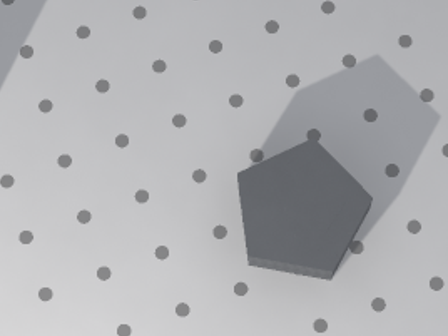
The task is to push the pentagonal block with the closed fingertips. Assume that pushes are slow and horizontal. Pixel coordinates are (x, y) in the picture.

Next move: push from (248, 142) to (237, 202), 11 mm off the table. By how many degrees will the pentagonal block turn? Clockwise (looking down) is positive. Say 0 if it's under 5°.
-29
